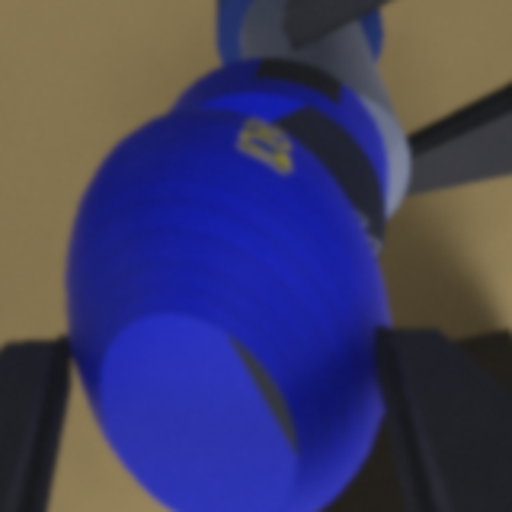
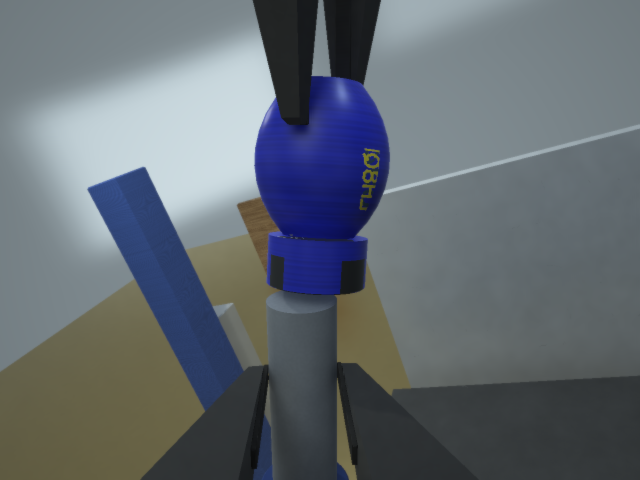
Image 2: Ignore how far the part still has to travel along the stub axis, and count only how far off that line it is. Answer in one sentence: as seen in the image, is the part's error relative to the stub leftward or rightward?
Its error is rightward.
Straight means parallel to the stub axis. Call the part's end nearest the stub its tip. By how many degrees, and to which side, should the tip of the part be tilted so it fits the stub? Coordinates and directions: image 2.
4° to the right
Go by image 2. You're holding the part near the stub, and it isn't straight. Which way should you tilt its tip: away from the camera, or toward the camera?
away
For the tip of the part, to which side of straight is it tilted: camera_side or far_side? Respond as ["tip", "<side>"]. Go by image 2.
["tip", "camera_side"]
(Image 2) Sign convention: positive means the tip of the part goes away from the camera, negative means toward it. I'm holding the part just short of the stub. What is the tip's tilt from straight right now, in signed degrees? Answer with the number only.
-7
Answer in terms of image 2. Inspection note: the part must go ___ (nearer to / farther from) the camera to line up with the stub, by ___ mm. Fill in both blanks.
Nearer to, 6.2 mm
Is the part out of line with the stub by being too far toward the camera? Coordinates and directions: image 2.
No
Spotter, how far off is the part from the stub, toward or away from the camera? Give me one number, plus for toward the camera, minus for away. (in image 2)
-6.2 mm
